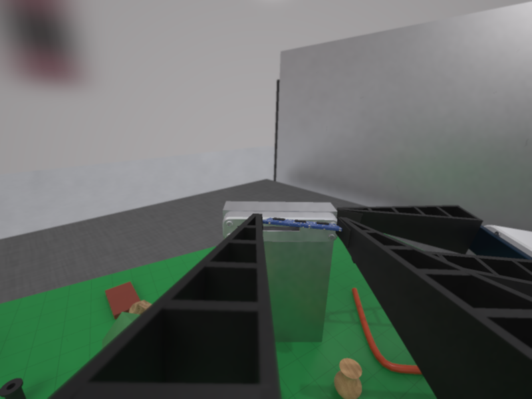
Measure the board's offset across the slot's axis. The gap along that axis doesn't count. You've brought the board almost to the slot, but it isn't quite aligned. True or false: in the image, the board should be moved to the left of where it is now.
True
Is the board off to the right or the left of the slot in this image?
The right
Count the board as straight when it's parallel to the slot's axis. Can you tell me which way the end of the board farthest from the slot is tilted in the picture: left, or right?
Left
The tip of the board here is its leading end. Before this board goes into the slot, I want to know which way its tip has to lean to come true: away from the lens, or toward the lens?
Toward the lens
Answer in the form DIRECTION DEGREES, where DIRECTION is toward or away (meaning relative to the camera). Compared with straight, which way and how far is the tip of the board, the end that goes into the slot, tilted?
away 22
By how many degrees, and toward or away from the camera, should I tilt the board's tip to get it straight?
22 degrees, toward the camera.
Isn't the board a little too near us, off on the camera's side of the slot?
Yes
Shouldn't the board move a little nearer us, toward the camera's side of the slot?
No
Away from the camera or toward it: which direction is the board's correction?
Away from the camera.
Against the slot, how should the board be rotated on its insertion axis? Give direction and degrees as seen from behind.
Anticlockwise 2°
